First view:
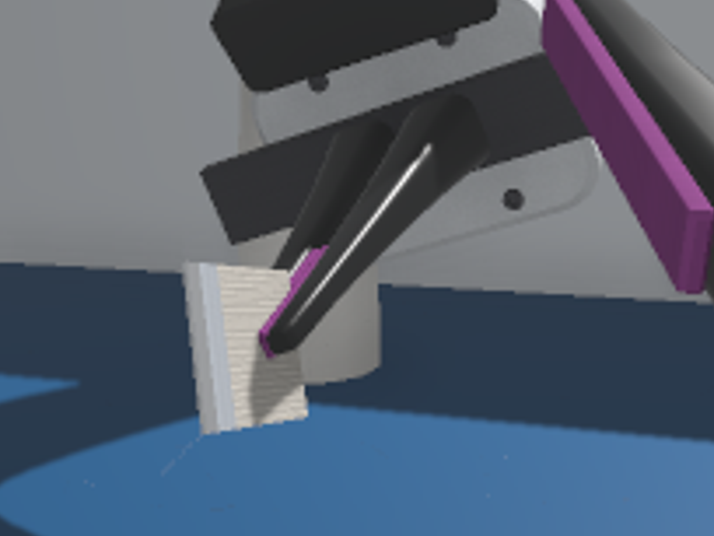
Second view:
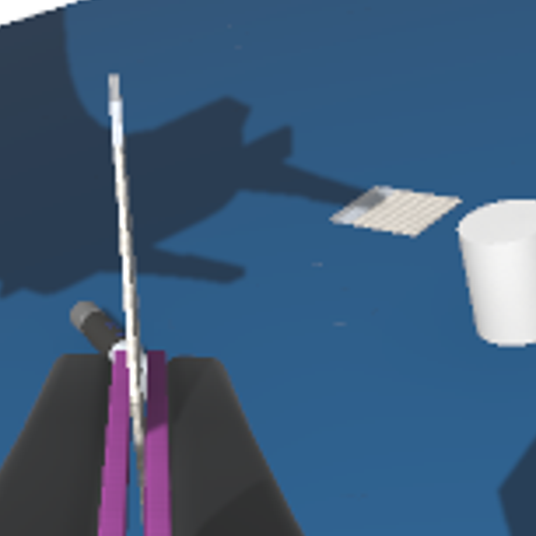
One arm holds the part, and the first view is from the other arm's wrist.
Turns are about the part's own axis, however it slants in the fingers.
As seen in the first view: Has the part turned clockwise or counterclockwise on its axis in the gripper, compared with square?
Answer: clockwise
